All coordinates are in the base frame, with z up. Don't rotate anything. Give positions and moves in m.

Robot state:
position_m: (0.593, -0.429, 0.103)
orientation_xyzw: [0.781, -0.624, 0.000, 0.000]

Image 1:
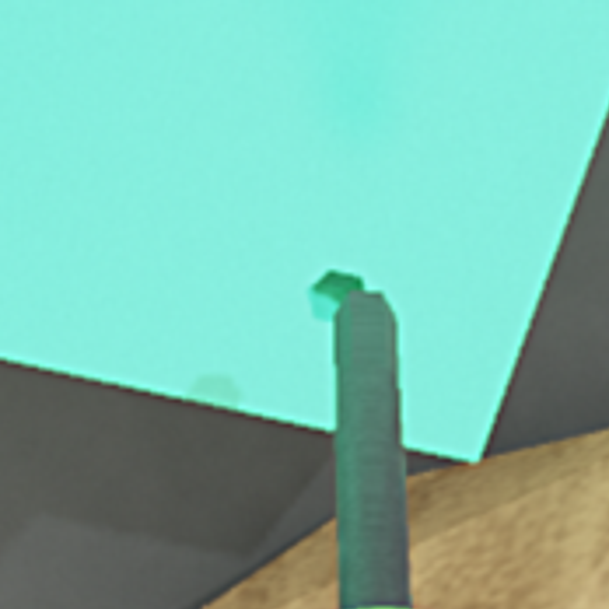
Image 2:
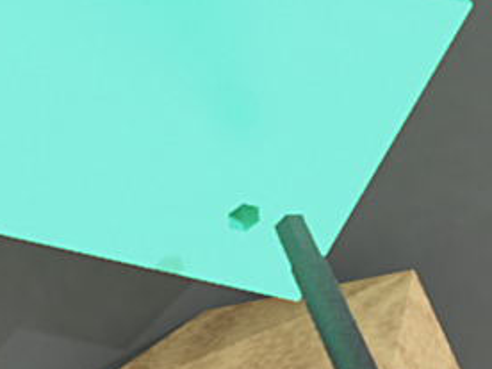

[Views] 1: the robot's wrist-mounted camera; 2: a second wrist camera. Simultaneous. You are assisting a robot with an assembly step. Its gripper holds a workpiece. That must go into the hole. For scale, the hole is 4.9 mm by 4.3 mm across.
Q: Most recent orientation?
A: [0.781, -0.624, 0.000, 0.000]

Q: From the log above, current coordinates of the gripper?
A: (0.593, -0.429, 0.103)

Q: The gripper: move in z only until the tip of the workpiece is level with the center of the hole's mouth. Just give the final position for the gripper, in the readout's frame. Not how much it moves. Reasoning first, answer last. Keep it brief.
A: Now at (0.593, -0.429, 0.103)
Move by (0.000, 0.000, -0.014)
x: 0.593 + 0.000 = 0.593
y: -0.429 + 0.000 = -0.429
z: 0.103 - 0.014 = 0.089
Answer: (0.593, -0.429, 0.089)
